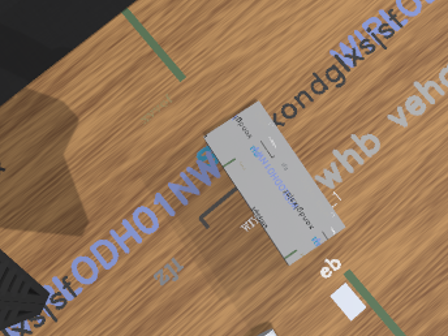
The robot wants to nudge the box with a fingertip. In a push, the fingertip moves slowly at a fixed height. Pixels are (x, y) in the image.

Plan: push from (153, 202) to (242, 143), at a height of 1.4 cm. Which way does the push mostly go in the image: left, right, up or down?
right

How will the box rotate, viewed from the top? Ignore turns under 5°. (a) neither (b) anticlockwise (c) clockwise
c
